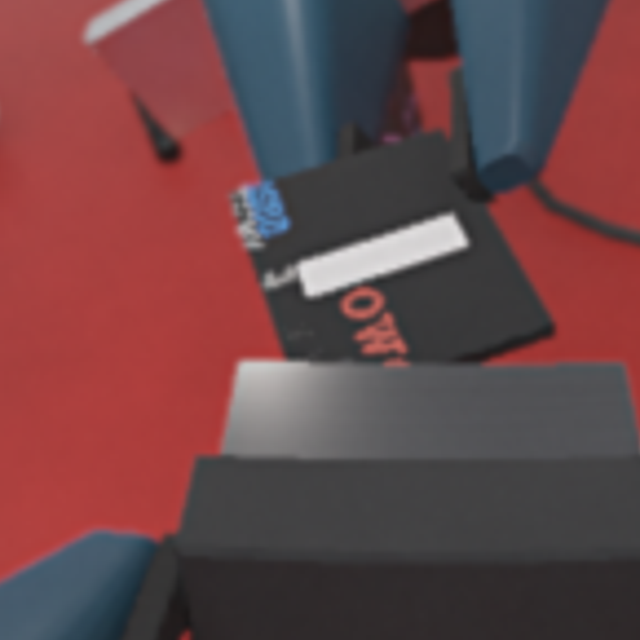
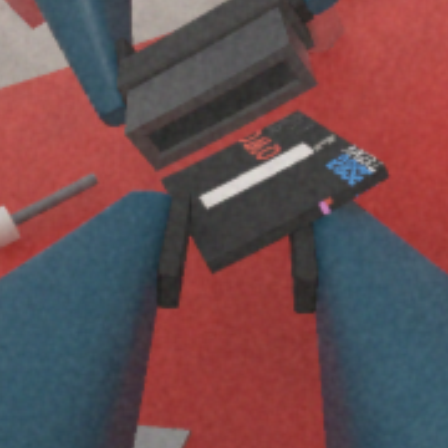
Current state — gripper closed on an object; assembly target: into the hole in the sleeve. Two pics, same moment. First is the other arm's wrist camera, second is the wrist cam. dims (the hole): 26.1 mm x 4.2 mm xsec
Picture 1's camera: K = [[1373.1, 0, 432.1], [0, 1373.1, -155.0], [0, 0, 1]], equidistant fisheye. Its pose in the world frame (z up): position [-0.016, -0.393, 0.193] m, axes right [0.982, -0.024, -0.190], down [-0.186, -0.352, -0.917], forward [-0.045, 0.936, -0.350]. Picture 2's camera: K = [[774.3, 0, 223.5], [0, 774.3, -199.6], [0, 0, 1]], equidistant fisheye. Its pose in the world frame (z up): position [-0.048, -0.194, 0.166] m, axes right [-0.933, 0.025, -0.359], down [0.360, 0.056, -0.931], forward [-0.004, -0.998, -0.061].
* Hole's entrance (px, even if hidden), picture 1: [432, 409]
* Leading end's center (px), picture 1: [432, 374]
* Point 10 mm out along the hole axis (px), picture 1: [432, 343]
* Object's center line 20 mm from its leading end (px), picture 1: [368, 236]
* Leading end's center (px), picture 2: [232, 150]
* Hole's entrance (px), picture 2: [220, 111]
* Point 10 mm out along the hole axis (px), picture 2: [225, 146]
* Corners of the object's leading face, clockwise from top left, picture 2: [159, 179], [297, 109], [302, 120], [165, 190]
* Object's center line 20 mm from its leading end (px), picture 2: [270, 190]
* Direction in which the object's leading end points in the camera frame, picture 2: [-0.24, 0.16, 0.96]
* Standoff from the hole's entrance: 8.5 mm
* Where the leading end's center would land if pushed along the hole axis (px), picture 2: [228, 121]
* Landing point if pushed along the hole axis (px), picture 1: [432, 431]
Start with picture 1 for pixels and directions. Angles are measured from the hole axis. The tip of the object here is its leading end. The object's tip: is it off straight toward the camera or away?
Away, by 11°.
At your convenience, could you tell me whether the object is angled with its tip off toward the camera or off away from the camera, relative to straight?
Away
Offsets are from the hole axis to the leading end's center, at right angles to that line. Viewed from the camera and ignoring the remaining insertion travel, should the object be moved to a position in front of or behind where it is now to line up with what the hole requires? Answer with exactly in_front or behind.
in_front
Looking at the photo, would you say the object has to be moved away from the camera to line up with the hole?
No
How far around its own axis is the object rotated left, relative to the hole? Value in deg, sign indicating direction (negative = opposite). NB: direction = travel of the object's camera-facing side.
10
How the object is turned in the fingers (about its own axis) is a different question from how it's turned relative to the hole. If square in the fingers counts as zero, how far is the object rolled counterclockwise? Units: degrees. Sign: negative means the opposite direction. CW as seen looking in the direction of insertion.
26
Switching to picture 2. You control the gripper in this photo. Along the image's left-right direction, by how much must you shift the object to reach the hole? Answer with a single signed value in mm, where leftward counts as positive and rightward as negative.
+1.0 mm
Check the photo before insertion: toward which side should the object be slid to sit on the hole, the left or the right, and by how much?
The left, 1.0 mm
